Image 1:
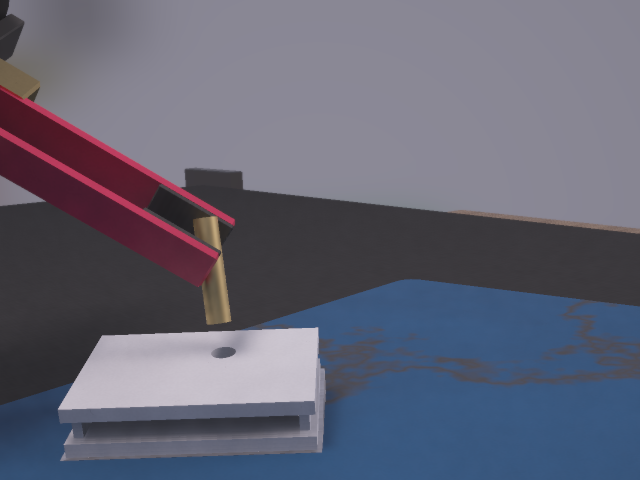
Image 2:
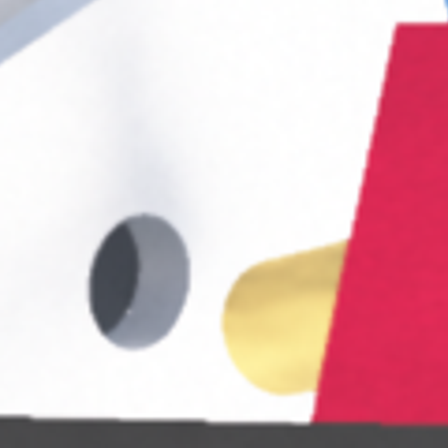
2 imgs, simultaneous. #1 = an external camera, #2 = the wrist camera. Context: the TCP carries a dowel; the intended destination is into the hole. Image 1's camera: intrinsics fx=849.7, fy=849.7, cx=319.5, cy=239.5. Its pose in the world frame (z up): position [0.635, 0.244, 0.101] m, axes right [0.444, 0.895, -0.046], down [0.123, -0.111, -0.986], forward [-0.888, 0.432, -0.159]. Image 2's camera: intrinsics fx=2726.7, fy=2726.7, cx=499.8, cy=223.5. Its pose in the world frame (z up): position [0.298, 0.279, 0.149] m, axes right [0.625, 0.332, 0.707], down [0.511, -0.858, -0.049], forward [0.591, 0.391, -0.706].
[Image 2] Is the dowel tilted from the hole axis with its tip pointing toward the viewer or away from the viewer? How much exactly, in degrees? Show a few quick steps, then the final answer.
Tip at [282, 327]
10 mm back along its center line: [378, 306]
If it were straight, that would be at [415, 350]
The difference has a component of 35.5 px toward the viewer
At about 12.44 px/mm, that's 35.5 / 12.44 = 2.9 mm
Its tail end leans asin(2.9 / 10) = 17° that way, so its tip points away from the viewer
Answer: Away, 17°

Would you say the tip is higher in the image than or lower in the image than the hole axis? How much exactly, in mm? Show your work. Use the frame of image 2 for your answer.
Tip at [282, 327], hole at [140, 282]
Gap along the axis ≈ 11.3 mm
Pushed straight in, it lands at [144, 303]
Its miss has a component of 19.1 px toward the bottom of the picture
Scale that way ≈ 17.18 px/mm
Offset = 19.1 / 17.18 = 1.1 mm
Answer: Lower, 1.1 mm

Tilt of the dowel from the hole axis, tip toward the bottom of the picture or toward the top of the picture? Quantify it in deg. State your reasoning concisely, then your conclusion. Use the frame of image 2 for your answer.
Tip at [282, 327]
10 mm back along its center line: [378, 306]
If it were straight, that would be at [415, 350]
The difference has a component of 37.0 px toward the top of the picture
At about 18.86 px/mm, that's 37.0 / 18.86 = 2.0 mm
Its tail end leans asin(2.0 / 10) = 12° that way, so its tip points toward the bottom of the picture
Answer: Down, 12°
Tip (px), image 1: [219, 322]
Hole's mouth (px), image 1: [223, 352]
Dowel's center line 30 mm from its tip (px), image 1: [206, 229]
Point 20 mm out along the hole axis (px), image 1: [218, 295]
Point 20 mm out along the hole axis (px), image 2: [394, 325]
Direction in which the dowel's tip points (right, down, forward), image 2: [-0.57, 0.14, 0.81]
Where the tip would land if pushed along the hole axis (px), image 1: [222, 354]
